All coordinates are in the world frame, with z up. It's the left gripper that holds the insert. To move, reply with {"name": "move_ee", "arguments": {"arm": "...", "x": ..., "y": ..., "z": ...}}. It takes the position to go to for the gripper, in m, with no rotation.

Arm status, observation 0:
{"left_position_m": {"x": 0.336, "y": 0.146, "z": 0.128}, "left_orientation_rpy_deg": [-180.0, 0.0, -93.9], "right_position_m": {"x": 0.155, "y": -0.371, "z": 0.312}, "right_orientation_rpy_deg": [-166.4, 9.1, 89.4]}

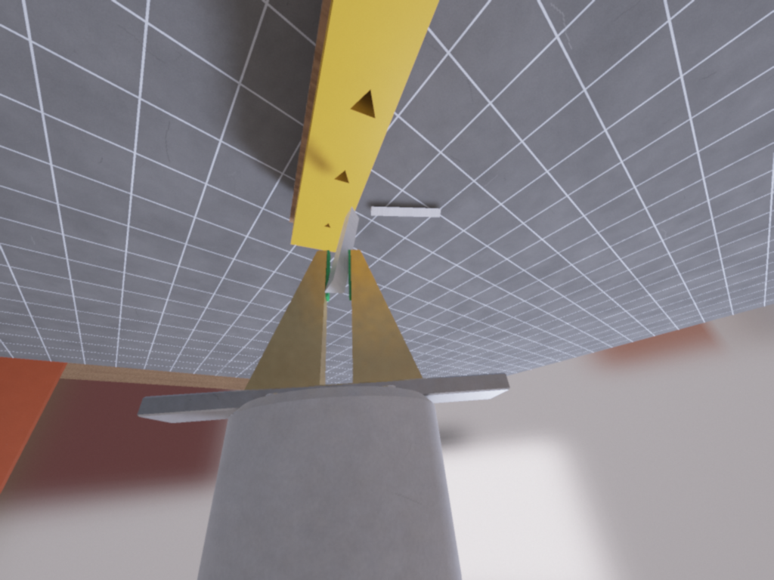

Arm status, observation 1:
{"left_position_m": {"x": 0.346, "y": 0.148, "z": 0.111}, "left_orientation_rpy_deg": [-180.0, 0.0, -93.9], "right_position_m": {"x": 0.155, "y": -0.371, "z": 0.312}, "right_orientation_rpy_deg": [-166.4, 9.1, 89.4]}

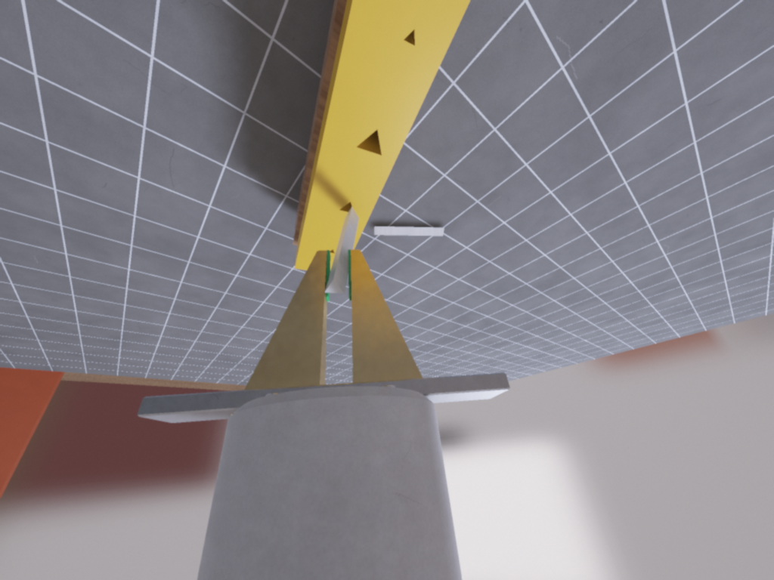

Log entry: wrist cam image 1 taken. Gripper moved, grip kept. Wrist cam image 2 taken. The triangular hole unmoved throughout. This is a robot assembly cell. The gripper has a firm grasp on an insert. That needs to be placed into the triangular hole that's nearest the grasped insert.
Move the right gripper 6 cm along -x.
{"name": "move_ee", "arguments": {"arm": "right", "x": 0.095, "y": -0.371, "z": 0.312}}
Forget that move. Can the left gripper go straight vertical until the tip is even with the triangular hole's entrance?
{"name": "move_ee", "arguments": {"arm": "left", "x": 0.346, "y": 0.148, "z": 0.107}}
